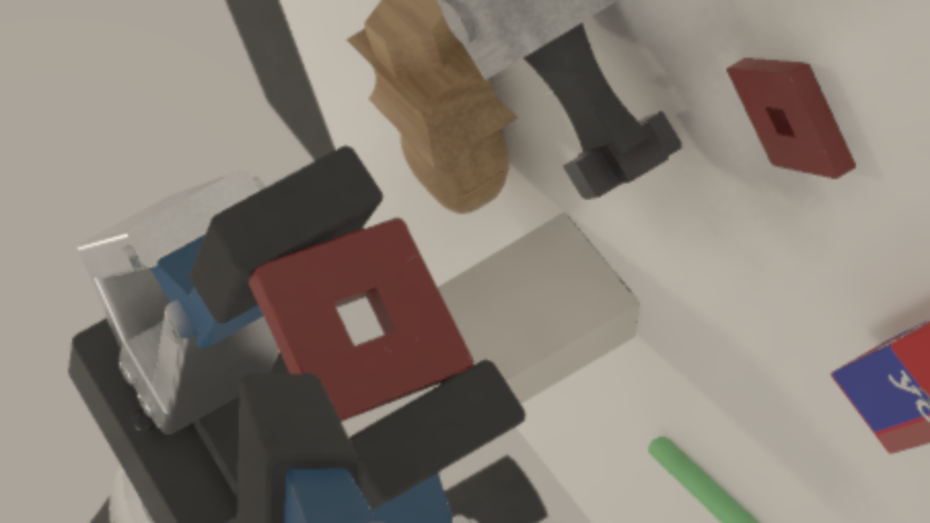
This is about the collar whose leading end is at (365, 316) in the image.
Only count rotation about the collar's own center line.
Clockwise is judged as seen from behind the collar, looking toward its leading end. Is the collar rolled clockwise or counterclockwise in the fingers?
counterclockwise
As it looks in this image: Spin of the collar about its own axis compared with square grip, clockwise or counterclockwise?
clockwise
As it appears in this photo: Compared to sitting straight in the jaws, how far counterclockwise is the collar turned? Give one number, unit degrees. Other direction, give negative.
-8
